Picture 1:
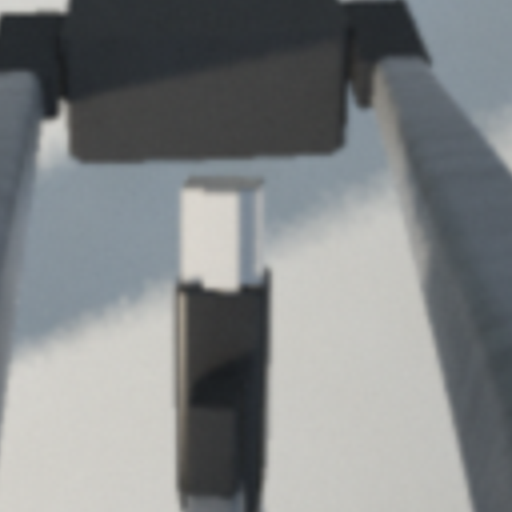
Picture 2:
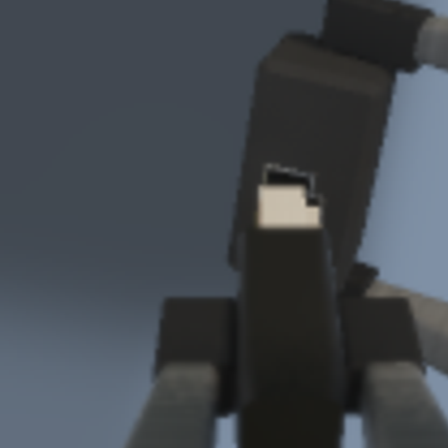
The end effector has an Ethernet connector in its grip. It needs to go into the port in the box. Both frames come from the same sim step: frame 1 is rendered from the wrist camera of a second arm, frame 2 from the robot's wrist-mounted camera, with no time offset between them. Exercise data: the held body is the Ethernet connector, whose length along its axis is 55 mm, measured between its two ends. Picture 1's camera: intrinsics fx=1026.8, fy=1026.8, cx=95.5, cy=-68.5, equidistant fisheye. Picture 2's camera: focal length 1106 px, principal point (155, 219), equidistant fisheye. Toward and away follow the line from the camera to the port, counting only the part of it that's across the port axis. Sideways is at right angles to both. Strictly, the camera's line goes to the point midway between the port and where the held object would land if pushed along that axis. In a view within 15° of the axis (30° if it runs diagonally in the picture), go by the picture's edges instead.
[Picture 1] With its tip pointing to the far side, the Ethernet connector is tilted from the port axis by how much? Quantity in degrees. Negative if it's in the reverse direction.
+15
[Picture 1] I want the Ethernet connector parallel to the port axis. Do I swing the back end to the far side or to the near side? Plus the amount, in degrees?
far side, 15 deg
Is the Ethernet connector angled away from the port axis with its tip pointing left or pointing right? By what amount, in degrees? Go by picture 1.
0 deg
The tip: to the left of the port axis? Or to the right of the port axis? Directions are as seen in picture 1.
left
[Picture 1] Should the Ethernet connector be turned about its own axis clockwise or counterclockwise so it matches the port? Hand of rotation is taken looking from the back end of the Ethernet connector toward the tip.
clockwise
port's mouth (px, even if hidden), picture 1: (235, 124)
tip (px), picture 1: (223, 182)
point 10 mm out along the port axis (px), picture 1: (235, 183)
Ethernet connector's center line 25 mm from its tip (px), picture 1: (224, 336)
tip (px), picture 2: (281, 221)
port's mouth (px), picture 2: (283, 206)
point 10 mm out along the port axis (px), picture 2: (268, 232)
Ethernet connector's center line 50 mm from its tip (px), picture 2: (290, 417)
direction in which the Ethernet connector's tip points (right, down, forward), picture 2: [0.08, -0.44, 0.89]
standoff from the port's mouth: 8.9 mm
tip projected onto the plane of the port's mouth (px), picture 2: (294, 198)
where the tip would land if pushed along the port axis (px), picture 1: (223, 129)
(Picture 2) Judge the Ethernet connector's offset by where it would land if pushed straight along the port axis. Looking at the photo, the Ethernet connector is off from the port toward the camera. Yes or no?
Yes
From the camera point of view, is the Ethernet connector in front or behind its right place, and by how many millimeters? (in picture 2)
In front, 2.1 mm
